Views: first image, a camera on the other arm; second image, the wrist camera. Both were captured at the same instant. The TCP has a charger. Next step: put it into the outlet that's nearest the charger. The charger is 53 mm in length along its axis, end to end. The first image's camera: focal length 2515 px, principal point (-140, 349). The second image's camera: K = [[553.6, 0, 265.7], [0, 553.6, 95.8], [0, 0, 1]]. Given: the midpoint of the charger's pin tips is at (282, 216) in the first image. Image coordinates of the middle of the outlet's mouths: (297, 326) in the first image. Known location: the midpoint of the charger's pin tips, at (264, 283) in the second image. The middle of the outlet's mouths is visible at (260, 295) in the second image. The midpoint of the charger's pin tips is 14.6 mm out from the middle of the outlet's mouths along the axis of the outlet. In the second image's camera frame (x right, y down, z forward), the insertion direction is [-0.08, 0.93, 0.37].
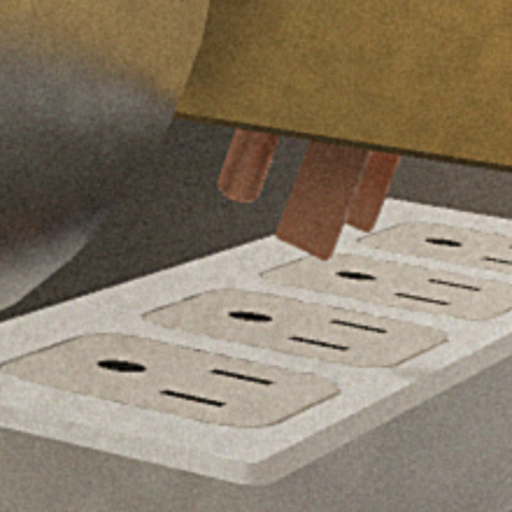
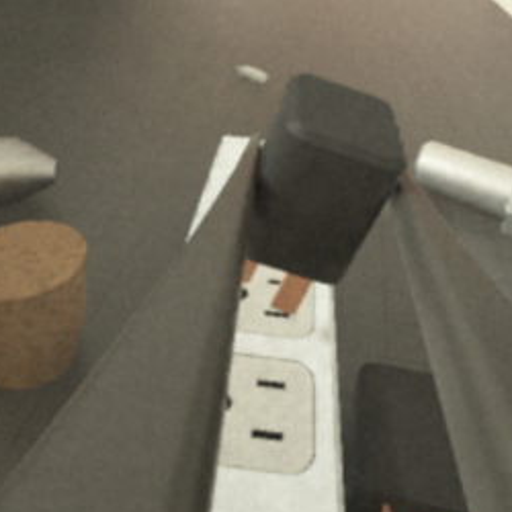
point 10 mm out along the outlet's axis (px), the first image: (308, 242)
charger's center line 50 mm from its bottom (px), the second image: (341, 125)
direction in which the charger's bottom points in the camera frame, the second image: [-0.33, 0.82, 0.47]

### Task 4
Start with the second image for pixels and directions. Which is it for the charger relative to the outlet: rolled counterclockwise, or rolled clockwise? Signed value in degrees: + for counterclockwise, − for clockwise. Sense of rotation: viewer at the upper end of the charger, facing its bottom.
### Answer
+1

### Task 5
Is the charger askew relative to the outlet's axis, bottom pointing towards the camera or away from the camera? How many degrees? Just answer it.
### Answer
away, 7°

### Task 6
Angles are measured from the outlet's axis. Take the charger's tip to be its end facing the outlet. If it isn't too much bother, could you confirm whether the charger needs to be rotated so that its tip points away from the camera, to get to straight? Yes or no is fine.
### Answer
No
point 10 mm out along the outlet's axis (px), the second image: (262, 267)
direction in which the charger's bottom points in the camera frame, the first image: [-0.25, 0.86, 0.45]

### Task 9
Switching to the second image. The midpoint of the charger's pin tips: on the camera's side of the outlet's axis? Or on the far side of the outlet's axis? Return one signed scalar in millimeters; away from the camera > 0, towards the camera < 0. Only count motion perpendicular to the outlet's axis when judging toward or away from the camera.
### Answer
-12.1
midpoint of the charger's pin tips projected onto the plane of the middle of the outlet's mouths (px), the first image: (266, 344)
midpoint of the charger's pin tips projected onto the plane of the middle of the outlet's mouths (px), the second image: (260, 328)
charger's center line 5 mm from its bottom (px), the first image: (297, 176)

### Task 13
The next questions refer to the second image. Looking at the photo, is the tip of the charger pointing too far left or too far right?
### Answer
It's pointing too far left.
